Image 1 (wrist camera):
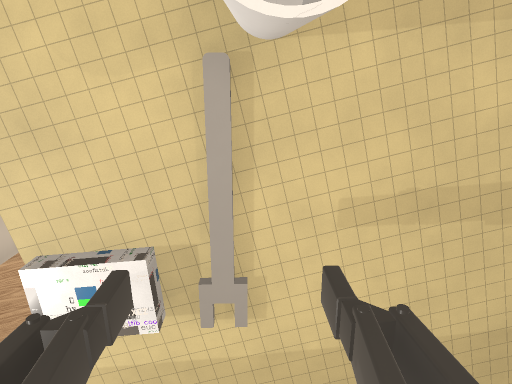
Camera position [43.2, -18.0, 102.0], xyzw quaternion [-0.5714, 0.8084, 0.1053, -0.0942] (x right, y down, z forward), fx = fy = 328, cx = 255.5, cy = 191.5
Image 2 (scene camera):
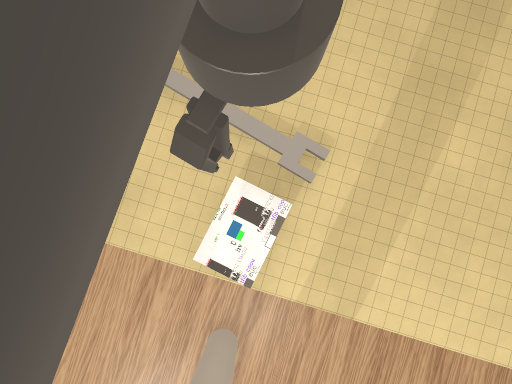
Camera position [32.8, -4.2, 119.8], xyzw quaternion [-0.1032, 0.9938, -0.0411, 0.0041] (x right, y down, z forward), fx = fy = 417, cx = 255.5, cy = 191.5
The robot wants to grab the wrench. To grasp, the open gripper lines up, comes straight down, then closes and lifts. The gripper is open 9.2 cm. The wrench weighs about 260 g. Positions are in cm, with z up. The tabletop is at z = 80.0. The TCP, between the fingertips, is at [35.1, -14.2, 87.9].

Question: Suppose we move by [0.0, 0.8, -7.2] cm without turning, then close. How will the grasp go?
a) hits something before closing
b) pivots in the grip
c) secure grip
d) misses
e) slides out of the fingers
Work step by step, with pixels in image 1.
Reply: Open fingertips: [155, 234] and [287, 231]
Their height above the table: 0.6 cm
Way in: clear.
The fingers overlap it by 0.3 cm from their tips.
Width at the pads: 1.5 cm
Once gripped, the pads press on it head-on.
Weight: about 260 g
Center of mass: [221, 216], 1.1 cm horizontally from the middle of where it's gripped
The pads can hold that.
Answer: c

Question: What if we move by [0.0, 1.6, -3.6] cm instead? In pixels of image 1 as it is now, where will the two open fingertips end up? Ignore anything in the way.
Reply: [126, 262] and [282, 259]

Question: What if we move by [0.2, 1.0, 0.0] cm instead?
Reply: [111, 291] and [301, 287]

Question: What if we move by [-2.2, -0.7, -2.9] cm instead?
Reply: [175, 286] and [332, 283]

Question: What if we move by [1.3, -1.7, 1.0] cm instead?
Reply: [146, 265] and [353, 261]

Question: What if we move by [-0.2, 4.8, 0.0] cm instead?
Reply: [43, 322] and [230, 317]
